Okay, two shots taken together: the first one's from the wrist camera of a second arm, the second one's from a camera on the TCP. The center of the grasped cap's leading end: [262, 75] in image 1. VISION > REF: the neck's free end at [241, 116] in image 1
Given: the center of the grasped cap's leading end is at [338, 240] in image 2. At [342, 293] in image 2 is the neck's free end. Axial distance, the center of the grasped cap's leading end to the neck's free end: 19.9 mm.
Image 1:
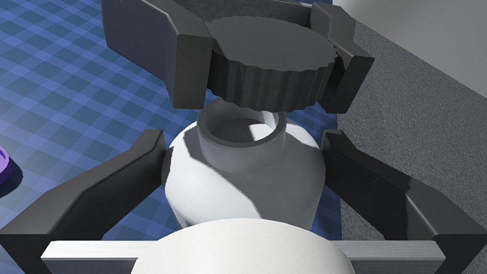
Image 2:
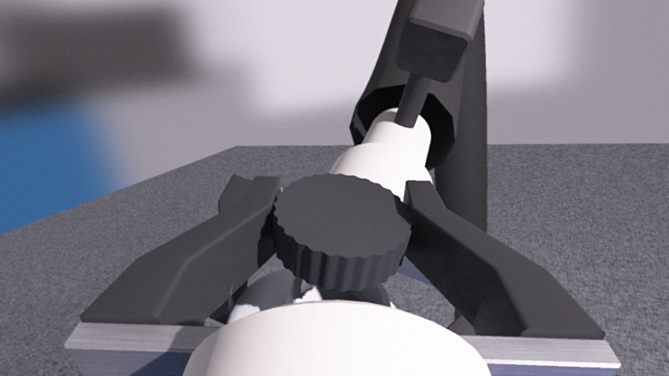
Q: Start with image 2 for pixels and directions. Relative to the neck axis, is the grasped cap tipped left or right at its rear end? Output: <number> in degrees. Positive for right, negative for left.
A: -8.2
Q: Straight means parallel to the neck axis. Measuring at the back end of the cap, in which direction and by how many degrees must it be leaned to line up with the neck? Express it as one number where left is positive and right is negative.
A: -8.2°
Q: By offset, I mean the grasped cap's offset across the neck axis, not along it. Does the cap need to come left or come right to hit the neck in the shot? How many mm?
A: Right, 7.8 mm
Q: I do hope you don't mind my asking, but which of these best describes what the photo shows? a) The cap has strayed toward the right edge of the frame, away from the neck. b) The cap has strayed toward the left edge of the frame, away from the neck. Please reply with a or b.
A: b
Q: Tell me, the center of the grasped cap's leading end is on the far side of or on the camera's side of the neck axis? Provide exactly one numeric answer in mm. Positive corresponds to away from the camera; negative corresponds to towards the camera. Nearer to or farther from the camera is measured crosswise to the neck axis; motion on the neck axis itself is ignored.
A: +2.2
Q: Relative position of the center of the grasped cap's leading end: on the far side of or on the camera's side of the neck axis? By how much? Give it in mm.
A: Far side, 2.2 mm
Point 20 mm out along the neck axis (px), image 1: [239, 73]
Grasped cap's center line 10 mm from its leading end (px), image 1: [267, 48]
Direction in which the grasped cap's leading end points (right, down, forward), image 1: [-0.12, 0.75, 0.65]
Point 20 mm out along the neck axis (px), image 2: [359, 253]
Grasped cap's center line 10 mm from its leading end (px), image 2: [342, 216]
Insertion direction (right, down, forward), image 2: [-0.26, 0.81, 0.53]
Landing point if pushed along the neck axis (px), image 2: [324, 280]
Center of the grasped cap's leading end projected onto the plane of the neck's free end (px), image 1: [260, 119]
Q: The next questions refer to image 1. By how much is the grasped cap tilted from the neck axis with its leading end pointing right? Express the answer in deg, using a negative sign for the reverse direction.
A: -8.1
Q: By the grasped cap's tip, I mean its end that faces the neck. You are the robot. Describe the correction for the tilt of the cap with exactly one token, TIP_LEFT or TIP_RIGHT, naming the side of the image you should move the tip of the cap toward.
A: TIP_RIGHT
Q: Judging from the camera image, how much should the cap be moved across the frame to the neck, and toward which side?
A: 7.8 mm toward the left
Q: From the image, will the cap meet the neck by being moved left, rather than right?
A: Yes
